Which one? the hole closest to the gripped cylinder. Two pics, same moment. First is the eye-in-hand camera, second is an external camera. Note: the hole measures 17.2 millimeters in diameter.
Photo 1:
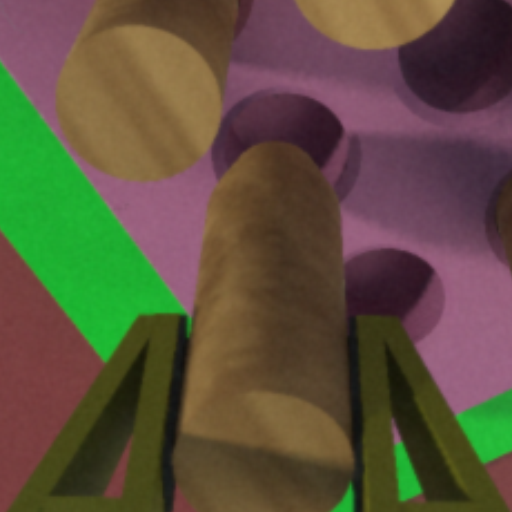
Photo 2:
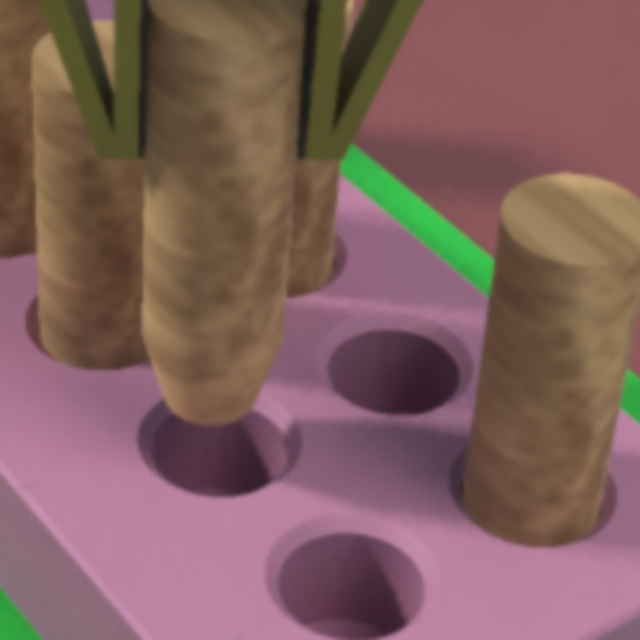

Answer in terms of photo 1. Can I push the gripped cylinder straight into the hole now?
Not yet. Tilt the gripped cylinder's tail end 2° closer to the camera, pivoting on its tip. Shift the gripped cylinder 1 mm right. Then guide it straight in.
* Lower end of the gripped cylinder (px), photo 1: (275, 180)
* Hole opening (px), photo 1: (286, 156)
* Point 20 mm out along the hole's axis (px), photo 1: (284, 222)
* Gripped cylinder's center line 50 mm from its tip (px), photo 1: (265, 417)
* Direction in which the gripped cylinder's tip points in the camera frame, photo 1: [0.03, -0.48, 0.88]
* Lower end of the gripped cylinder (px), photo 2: (210, 392)
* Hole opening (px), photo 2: (219, 439)
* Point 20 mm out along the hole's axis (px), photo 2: (224, 314)
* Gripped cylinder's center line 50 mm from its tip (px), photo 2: (224, 52)
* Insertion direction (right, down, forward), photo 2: [-0.03, 0.78, 0.63]
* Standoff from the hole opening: 8 mm
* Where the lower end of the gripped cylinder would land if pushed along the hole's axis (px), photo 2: (208, 439)
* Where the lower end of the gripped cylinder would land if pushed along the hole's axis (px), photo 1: (276, 156)
